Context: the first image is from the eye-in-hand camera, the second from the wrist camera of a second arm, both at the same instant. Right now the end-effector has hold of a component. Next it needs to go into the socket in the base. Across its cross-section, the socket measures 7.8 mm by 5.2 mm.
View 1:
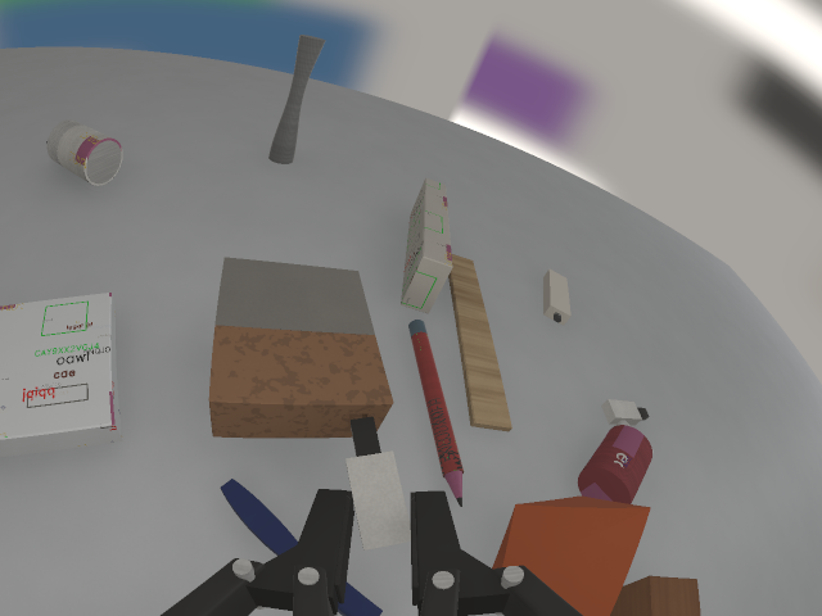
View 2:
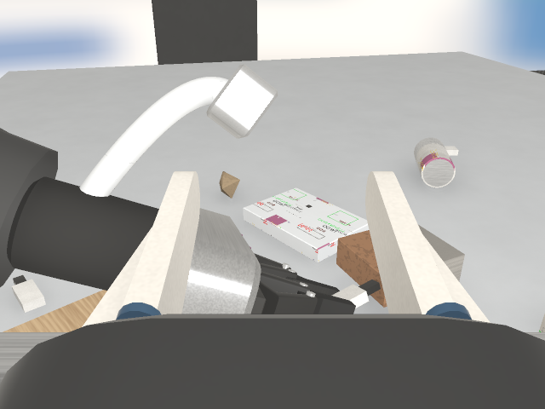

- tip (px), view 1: [361, 420]
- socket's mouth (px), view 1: [353, 418]
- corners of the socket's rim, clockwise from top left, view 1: [342, 414], [368, 413], [364, 422], [339, 423]
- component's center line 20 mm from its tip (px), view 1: [375, 485]
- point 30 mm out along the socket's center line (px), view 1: [375, 515]
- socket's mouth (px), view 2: [374, 281]
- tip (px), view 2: [376, 284]
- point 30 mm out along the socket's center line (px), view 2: [332, 295]
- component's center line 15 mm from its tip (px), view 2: [356, 295]
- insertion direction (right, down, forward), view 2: [0.90, -0.20, 0.40]
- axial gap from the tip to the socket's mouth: 0.06 cm
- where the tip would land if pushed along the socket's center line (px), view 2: [377, 283]
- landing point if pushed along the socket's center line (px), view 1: [361, 418]
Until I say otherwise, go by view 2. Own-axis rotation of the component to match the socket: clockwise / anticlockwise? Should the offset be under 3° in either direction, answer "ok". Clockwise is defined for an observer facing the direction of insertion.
clockwise
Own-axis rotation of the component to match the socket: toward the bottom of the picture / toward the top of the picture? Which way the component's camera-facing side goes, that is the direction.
down
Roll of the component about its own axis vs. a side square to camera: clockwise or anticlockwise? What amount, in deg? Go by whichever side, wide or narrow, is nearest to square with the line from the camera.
Unclear from this view: probably between 57° clockwise and 20° clockwise. A closer look or another angle would help.
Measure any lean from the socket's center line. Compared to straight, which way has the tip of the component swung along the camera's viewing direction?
Toward the camera
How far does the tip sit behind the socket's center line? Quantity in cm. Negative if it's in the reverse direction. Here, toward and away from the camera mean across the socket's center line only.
-0.17
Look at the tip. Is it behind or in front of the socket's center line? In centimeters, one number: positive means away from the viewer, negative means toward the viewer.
-0.17
